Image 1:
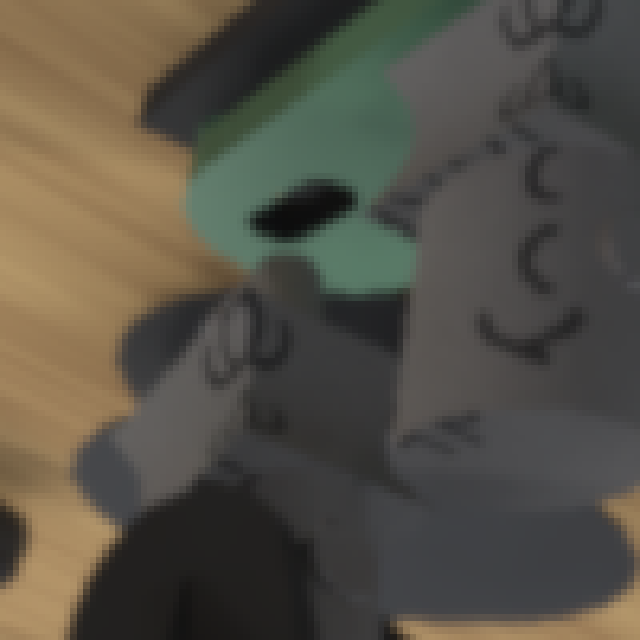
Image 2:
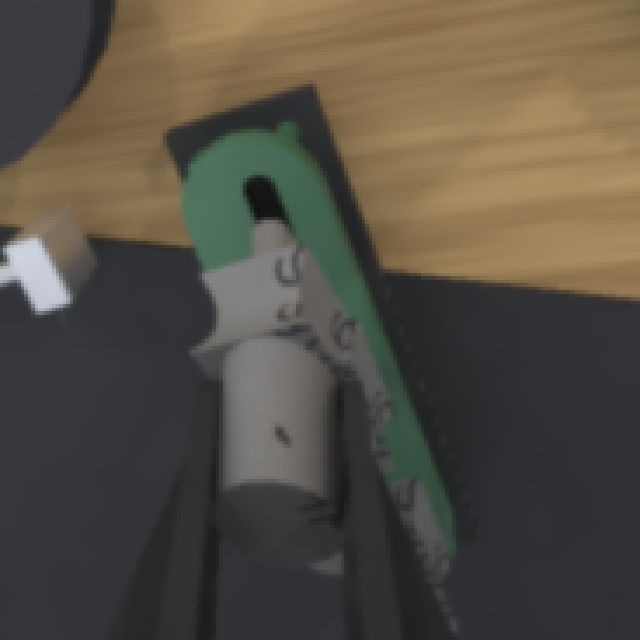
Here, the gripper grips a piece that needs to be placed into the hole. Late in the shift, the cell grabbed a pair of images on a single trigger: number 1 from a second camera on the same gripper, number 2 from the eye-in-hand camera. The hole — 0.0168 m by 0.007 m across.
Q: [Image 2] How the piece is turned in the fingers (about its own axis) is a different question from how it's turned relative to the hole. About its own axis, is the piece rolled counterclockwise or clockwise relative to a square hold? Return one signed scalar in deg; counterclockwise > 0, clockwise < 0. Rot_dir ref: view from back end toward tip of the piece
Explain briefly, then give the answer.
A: Across its tip, its midline runs from [265, 253] to [297, 244]
Square in the fingers, that would run from [263, 249] to [298, 249]
So it's rolled about 24° counterclockwise
So: 24

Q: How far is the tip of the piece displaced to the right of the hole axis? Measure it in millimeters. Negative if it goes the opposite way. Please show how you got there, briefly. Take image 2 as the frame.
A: Tip at [281, 249], hole at [268, 212]
Gap along the axis ≈ 13.3 mm
Pushed straight in, it lands at [290, 217]
Its miss has a component of 22.5 px right
Scale that way ≈ 4.94 px/mm
Offset = 22.5 / 4.94 = 4.6 mm
So: 4.6

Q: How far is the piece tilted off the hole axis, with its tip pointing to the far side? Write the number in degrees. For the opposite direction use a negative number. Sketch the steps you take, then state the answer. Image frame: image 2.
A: Tip at [281, 249]
30 mm back along its center line: [280, 396]
If it were straight, that would be at [252, 346]
The difference has a component of 45.1 px to the far side
At about 5.65 px/mm, that's 45.1 / 5.65 = 8.0 mm
Its back end leans asin(8.0 / 30) = 15° that way, so its tip points to the near side
So: -15

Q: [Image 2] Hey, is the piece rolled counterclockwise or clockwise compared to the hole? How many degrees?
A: 2° counterclockwise

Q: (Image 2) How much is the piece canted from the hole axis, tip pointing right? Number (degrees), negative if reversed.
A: -13

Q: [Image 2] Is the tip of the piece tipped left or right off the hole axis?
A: Left
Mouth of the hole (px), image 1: [302, 212]
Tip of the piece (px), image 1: [261, 302]
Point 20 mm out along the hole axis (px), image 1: [268, 385]
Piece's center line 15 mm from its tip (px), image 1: [260, 424]
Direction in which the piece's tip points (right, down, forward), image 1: [0.00, -0.55, 0.83]
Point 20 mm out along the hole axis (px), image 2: [250, 261]
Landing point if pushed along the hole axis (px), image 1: [284, 190]

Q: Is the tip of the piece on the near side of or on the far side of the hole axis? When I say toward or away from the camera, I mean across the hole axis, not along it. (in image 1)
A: Near side

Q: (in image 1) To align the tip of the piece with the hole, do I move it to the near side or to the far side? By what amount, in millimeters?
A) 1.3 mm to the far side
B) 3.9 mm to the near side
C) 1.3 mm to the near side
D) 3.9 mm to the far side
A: D

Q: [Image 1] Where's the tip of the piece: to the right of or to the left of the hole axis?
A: Left

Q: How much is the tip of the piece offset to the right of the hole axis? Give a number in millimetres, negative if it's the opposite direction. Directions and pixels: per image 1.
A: -2.4
